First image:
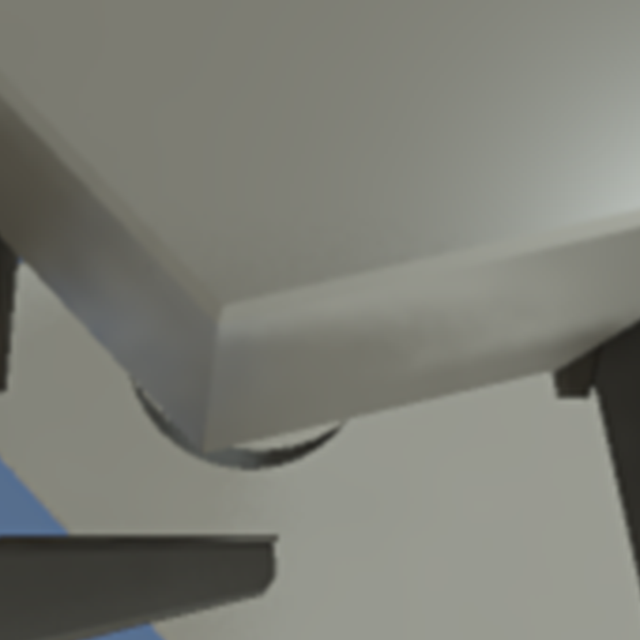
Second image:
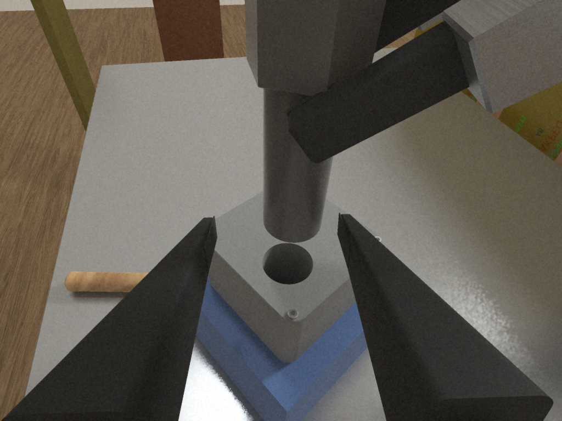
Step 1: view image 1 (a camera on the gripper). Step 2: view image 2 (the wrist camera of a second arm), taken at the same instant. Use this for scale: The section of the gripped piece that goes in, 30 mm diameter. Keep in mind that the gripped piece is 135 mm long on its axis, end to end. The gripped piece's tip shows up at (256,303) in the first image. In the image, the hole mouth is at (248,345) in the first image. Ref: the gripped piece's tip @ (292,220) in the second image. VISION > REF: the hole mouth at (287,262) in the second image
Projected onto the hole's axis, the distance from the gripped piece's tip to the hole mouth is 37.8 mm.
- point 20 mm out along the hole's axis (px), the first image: (255,322)
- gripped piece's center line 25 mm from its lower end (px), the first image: (266,261)
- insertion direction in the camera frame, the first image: [0.01, 0.25, 0.97]
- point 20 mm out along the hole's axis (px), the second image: (289,241)
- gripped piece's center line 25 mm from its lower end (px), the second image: (295,183)
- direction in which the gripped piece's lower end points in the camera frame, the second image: [-0.04, 0.70, 0.72]
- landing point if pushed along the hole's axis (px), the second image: (288,263)
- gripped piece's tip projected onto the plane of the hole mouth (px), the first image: (242,349)
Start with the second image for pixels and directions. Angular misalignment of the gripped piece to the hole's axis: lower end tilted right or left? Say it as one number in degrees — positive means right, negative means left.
0
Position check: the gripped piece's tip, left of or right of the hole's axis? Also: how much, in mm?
0.6 mm right
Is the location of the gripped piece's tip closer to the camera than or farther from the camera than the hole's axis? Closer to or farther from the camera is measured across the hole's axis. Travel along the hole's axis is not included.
closer
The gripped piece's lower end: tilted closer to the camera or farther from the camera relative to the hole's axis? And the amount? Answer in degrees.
0°
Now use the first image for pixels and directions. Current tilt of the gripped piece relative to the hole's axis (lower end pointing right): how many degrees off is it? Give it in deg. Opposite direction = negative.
0
